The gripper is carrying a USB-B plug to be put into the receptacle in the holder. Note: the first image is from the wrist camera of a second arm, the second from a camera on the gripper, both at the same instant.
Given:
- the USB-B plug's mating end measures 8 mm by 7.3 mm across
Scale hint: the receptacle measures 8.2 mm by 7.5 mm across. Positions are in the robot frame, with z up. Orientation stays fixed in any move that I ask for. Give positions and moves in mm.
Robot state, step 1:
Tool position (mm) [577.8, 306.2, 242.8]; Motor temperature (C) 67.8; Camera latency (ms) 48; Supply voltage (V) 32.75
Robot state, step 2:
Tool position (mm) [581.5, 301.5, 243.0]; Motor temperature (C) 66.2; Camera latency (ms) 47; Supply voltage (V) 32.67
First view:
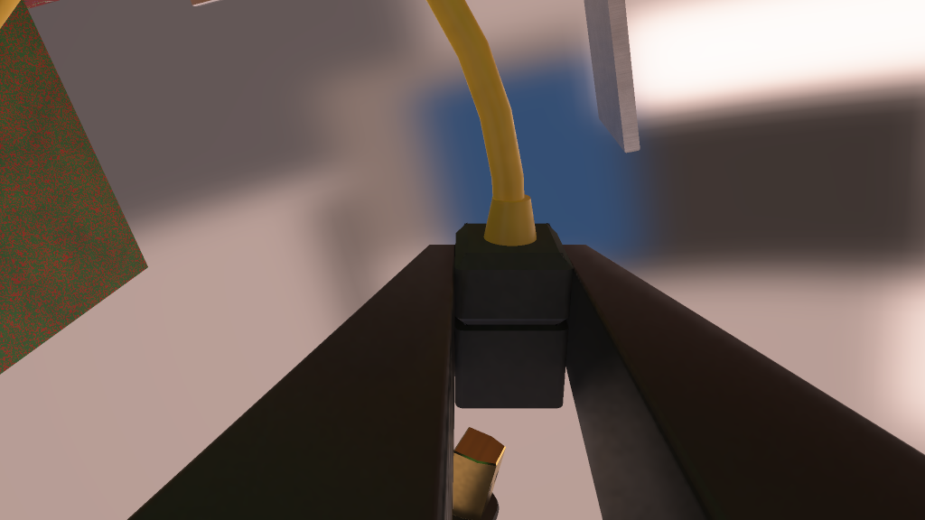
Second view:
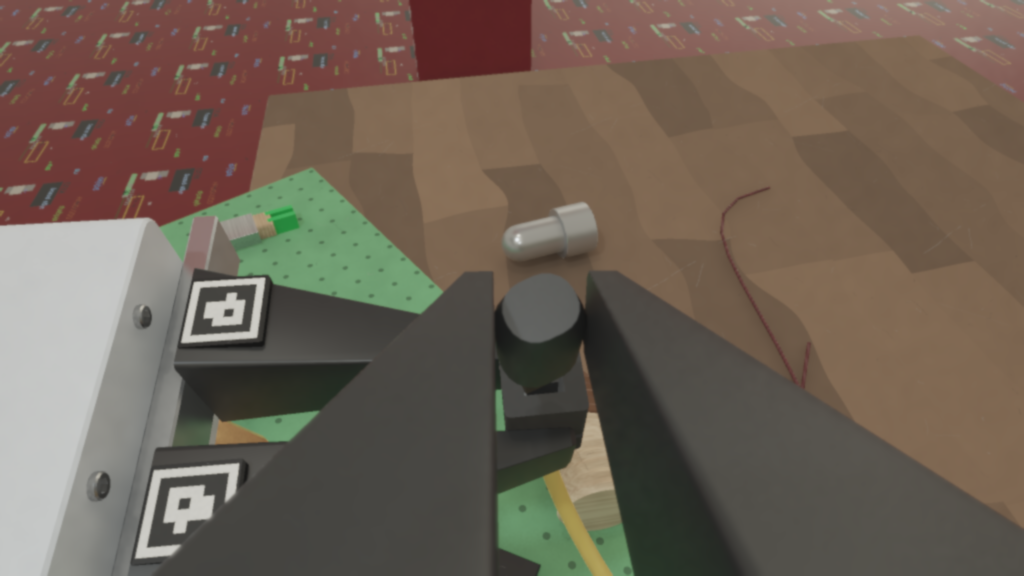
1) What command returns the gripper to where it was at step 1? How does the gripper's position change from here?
[-3.7, 4.7, -0.2]
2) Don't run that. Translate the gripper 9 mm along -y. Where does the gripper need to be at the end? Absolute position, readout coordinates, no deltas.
[581.5, 292.5, 243.0]
